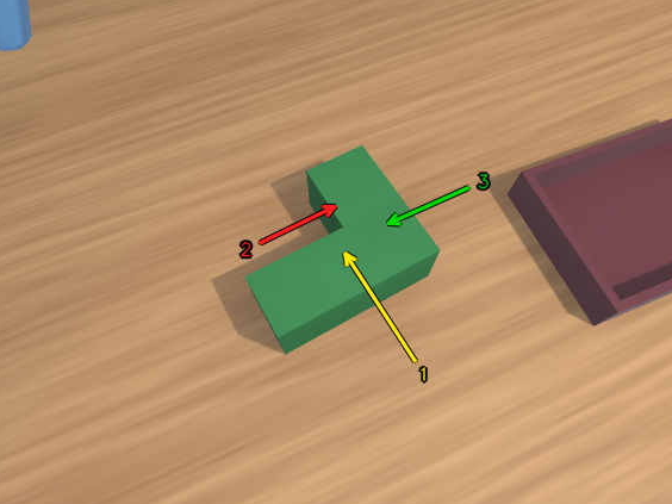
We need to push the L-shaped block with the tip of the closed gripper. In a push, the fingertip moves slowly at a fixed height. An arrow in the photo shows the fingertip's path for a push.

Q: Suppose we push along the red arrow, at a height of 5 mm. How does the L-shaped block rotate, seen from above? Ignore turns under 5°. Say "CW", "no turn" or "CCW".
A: CW
